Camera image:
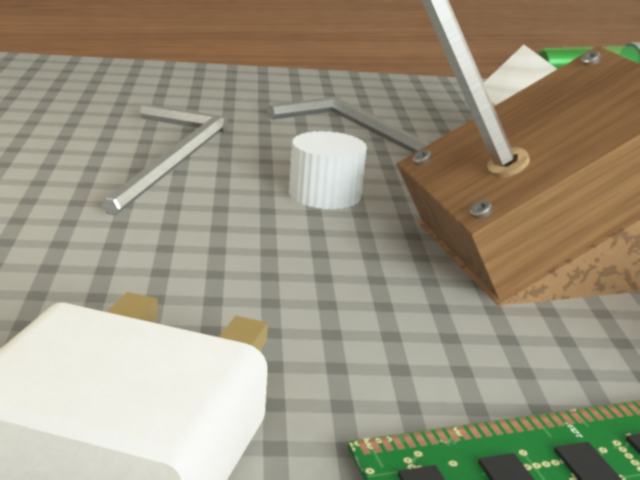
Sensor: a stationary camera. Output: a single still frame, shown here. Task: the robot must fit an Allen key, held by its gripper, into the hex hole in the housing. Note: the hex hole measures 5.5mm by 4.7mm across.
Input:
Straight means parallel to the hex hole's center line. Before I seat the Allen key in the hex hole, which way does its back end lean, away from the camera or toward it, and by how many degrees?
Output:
Away from the camera, by 7 degrees.
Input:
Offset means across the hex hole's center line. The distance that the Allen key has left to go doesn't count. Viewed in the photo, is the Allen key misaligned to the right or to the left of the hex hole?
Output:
Left
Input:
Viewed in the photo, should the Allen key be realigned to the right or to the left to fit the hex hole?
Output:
Right
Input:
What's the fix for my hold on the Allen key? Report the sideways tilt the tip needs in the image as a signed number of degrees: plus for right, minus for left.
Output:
-2°
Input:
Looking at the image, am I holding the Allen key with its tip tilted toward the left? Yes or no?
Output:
No
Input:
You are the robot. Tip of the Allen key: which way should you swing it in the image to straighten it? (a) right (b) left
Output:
b
